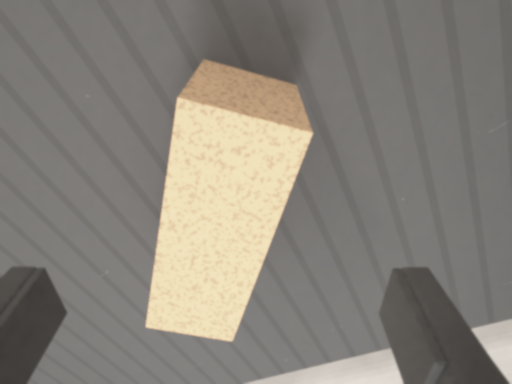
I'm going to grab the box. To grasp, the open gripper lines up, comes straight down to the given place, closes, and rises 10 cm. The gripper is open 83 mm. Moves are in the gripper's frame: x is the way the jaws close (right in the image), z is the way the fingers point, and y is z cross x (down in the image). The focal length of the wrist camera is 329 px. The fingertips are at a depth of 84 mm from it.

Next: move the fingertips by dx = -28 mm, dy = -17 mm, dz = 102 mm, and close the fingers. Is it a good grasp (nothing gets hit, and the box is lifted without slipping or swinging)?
No

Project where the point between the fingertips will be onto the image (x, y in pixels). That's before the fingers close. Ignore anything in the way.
(182, 101)
